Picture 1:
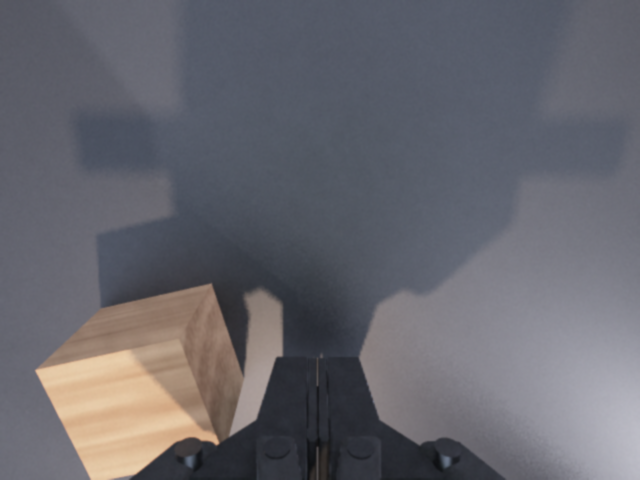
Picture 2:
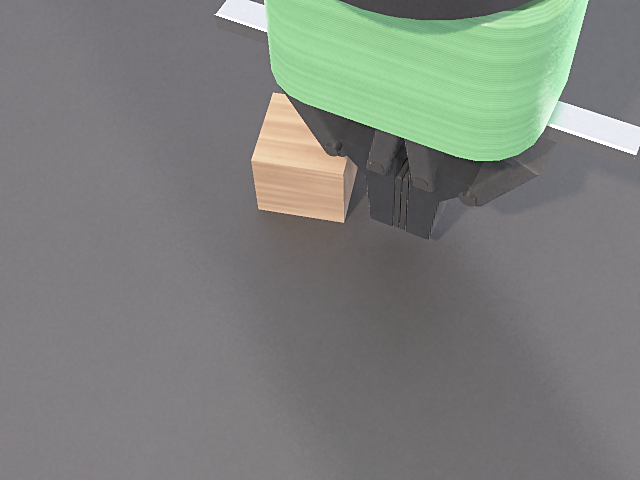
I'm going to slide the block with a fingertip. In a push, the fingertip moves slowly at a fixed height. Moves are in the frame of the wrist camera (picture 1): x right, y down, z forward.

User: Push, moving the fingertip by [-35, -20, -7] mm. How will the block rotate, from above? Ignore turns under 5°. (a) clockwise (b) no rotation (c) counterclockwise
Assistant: c

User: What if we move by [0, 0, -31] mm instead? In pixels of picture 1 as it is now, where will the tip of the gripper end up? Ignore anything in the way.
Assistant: [316, 440]
